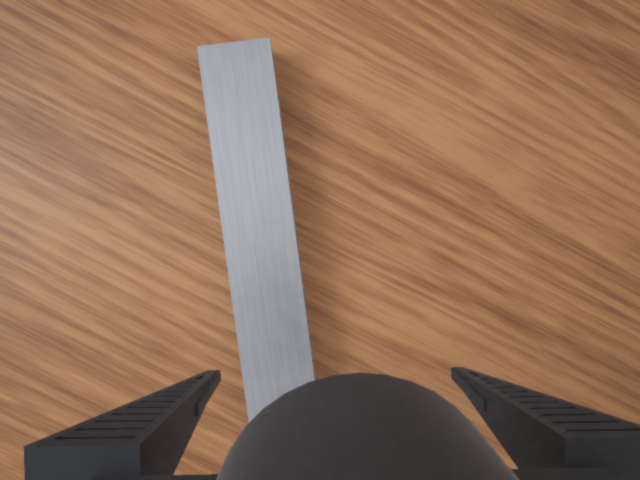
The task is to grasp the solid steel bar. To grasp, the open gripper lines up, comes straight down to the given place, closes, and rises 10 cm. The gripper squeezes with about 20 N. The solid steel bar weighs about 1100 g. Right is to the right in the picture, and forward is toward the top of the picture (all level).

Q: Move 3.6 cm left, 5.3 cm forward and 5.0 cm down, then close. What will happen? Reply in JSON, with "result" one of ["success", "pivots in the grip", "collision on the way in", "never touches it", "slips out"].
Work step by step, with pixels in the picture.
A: Open fingertips: (179, 248) and (356, 247)
Their height above the table: 0.6 cm
Way in: clear.
The fingers overlap it by 0.9 cm from their tips.
Width at the pads: 3.9 cm
Once gripped, the pads press on it about 5° from head-on.
Weight: about 1100 g
Center of mass: (263, 249), 0.1 cm horizontally from the middle of where it's gripped
The pads can hold that.
Answer: {"result": "success"}

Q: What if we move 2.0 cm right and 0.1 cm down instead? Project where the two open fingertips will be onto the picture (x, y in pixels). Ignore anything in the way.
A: (267, 373) and (493, 371)

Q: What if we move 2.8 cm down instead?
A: (235, 353) and (429, 351)

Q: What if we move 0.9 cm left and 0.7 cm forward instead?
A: (200, 360) and (431, 358)

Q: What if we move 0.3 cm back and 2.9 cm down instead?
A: (235, 358) and (429, 356)

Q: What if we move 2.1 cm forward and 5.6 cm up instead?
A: (168, 380) and (526, 376)

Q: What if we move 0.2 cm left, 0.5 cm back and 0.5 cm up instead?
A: (213, 392) and (450, 389)

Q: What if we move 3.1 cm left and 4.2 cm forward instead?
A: (148, 280) and (381, 279)

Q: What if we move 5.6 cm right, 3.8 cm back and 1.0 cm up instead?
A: (350, 473) and (589, 469)
